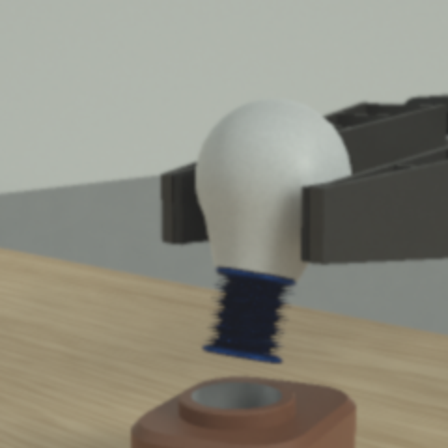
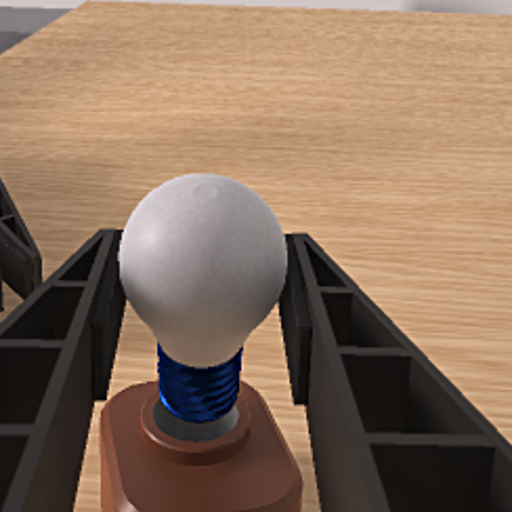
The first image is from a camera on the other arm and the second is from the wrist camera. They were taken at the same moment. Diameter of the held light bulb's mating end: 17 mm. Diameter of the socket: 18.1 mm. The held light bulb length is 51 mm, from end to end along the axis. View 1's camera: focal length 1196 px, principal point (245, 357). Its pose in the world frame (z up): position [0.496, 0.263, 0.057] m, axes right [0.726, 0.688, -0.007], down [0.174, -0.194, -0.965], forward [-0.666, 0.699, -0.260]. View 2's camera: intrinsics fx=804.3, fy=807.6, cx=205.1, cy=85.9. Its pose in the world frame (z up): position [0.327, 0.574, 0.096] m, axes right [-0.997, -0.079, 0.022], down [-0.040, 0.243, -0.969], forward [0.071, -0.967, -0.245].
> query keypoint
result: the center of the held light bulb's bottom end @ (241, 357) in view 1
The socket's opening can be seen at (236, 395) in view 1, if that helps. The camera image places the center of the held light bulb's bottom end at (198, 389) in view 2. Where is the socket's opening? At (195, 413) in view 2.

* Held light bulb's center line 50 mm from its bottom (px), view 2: (205, 198)
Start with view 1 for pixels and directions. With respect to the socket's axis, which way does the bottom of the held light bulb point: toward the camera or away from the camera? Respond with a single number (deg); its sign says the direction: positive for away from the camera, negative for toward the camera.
-13
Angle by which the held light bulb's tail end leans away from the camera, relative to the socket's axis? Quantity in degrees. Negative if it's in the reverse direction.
13
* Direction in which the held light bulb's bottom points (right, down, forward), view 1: [-0.17, 0.98, 0.03]
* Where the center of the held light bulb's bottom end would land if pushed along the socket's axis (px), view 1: (242, 392)
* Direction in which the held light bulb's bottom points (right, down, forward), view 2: [-0.03, 0.86, 0.52]
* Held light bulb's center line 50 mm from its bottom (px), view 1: (284, 108)
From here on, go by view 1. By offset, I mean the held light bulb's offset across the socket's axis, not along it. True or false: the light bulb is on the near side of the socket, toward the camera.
False
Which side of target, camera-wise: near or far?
Far.
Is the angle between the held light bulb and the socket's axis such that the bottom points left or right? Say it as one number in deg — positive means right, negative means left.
-10
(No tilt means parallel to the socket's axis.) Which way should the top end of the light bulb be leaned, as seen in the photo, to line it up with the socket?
Left
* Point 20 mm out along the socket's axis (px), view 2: (197, 327)
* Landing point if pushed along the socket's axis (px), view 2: (198, 420)
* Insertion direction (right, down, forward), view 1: [0.01, 0.97, 0.26]
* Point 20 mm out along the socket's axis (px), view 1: (236, 296)
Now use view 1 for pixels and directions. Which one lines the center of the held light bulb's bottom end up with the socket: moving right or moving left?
Left
